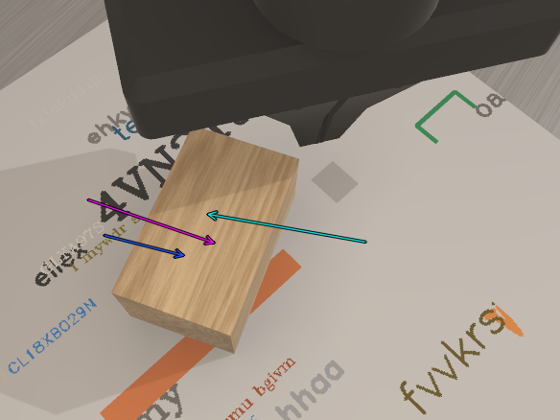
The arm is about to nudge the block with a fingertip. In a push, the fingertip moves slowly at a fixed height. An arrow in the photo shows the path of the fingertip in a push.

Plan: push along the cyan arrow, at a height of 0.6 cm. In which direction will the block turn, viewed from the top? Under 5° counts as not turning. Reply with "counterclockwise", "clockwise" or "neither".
counterclockwise
